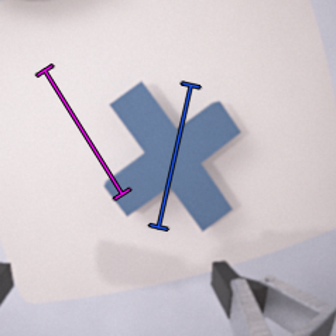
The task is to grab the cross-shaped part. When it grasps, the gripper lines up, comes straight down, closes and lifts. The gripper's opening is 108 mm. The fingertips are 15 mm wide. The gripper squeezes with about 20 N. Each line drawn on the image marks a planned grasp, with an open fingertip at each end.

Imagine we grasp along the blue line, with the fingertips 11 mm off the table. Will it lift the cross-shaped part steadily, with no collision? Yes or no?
Yes
